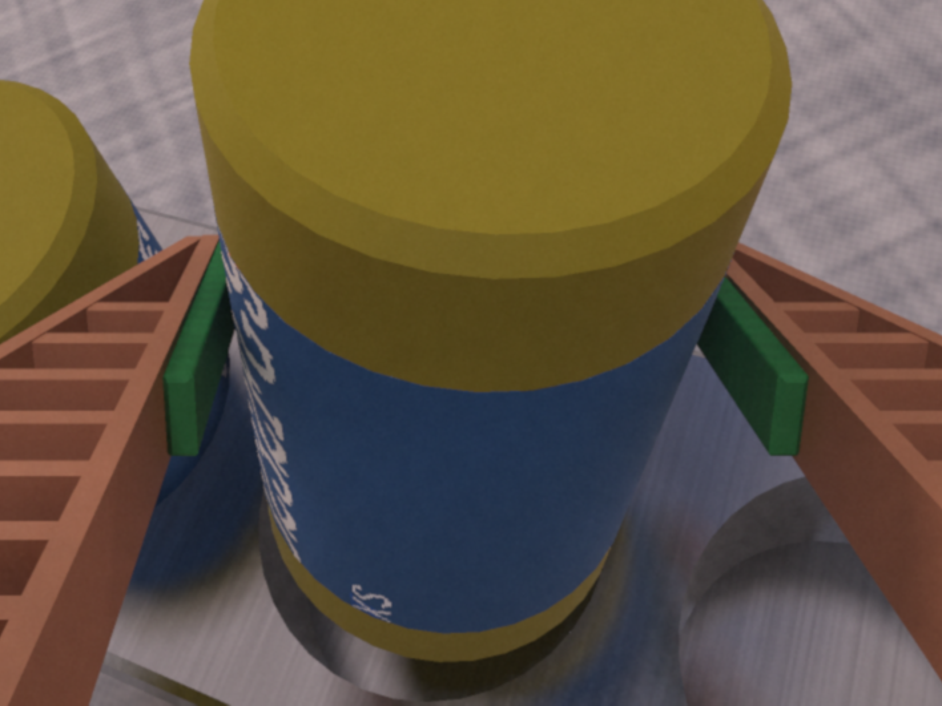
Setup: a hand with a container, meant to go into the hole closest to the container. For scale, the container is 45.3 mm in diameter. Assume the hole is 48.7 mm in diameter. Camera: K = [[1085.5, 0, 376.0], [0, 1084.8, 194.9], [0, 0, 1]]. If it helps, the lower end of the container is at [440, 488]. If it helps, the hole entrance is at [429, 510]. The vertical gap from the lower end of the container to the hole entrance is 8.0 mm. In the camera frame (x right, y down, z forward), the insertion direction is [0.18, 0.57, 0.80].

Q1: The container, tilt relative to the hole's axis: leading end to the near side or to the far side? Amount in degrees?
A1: 1° to the near side
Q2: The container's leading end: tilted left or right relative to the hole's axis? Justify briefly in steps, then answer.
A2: Leading end at [440, 488]
50 mm back along its center line: [463, 262]
If it were straight, that would be at [369, 301]
The difference has a component of 103.5 px right
At about 10.41 px/mm, that's 103.5 / 10.41 = 9.9 mm
Its tail end leans asin(9.9 / 50) = 11° that way, so its leading end points left
So: Left
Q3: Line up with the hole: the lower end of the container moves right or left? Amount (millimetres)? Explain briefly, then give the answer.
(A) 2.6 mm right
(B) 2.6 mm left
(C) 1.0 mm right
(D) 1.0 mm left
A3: Leading end at [440, 488], hole at [429, 510]
Gap along the axis ≈ 8.0 mm
Pushed straight in, it lands at [448, 508]
Its miss has a component of 18.8 px right
Scale that way ≈ 7.26 px/mm
Offset = 18.8 / 7.26 = 2.6 mm
So: B
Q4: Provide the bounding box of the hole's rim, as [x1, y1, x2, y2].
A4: [259, 352, 607, 701]
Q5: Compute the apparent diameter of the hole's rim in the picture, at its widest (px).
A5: 355
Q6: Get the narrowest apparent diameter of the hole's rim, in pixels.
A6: 342
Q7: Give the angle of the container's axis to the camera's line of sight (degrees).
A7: 25
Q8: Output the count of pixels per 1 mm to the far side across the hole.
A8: 7.0
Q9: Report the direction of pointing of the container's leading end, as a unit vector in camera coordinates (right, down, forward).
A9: [0.00, 0.64, 0.77]
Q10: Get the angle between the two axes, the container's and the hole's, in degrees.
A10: 11
